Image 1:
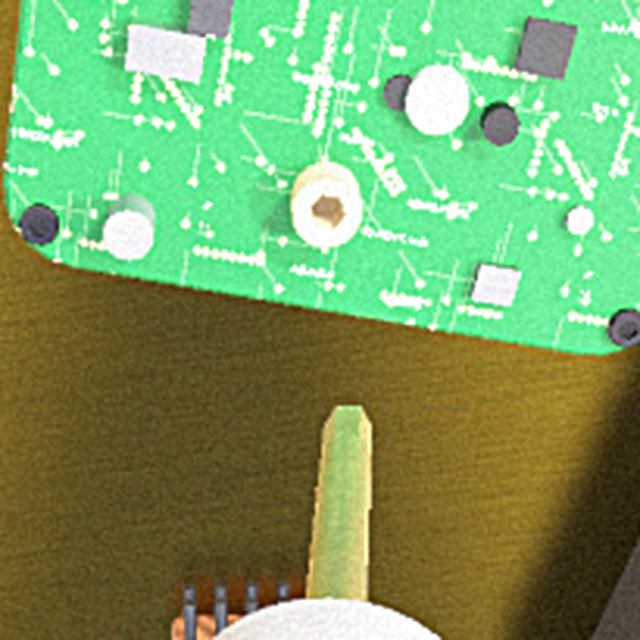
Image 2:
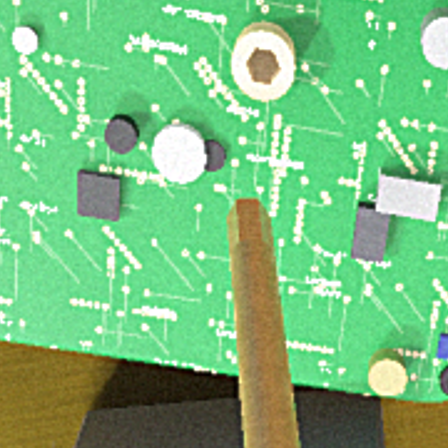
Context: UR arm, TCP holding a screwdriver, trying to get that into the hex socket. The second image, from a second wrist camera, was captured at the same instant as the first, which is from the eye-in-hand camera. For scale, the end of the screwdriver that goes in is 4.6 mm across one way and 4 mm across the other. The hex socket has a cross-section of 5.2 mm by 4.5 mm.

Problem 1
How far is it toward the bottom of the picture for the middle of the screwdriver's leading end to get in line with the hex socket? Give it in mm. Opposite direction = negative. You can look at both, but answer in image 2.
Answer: -0.4
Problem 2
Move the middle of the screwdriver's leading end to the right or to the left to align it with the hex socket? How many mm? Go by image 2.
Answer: 1.2 mm left
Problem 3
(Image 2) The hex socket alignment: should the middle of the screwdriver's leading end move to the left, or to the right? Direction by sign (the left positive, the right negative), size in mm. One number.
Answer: 1.2
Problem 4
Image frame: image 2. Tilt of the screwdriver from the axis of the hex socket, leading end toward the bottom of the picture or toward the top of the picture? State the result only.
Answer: Up
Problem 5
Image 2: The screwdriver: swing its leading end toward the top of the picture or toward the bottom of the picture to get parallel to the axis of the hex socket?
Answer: Down
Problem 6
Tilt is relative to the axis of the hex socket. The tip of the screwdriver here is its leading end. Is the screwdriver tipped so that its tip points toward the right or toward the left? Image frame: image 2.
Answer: Its tip points toward the left.
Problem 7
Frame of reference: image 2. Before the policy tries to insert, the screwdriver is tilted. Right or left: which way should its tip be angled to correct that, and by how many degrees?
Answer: Right, 5 degrees
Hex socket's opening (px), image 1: (327, 212)
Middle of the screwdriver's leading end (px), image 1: (348, 424)
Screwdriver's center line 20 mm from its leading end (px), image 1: (343, 496)
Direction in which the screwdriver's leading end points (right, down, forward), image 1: [0.09, -0.48, 0.87]
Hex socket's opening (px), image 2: (263, 66)
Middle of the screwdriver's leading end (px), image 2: (248, 215)
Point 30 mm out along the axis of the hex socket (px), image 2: (252, 124)
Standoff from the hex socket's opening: 64.0 mm
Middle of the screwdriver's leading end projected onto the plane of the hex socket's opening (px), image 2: (271, 69)
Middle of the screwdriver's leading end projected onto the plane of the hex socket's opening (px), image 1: (318, 209)
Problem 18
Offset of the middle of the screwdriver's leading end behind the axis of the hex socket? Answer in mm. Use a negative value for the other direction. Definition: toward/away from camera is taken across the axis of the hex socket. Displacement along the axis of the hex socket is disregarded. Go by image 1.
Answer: -0.6
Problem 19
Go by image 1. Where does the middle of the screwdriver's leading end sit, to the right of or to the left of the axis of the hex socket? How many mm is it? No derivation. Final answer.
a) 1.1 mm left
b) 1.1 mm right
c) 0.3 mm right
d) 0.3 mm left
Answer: a
